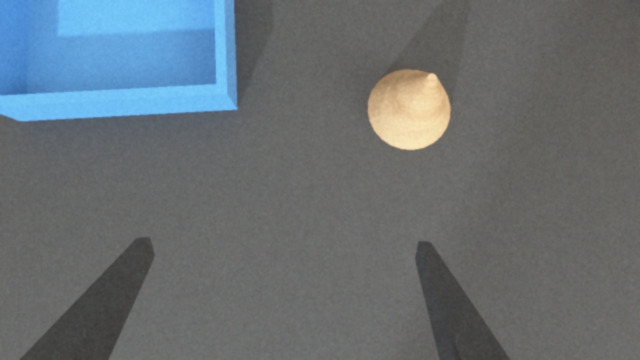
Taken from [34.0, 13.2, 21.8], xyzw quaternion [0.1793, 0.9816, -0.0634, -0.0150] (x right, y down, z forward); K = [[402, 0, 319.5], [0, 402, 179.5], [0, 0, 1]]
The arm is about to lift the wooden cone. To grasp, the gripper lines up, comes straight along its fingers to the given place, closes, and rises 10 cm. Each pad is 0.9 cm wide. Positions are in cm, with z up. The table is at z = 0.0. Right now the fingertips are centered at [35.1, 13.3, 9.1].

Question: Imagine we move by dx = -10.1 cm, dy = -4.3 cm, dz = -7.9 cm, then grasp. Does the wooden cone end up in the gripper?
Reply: Yes.

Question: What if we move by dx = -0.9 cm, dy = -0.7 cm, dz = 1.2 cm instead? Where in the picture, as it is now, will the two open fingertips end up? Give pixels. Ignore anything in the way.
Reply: [156, 213] and [446, 217]

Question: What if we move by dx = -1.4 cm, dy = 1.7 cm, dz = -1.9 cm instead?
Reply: [228, 275] and [459, 278]

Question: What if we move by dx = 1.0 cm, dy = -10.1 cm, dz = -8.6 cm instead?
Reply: [142, 73] and [291, 75]
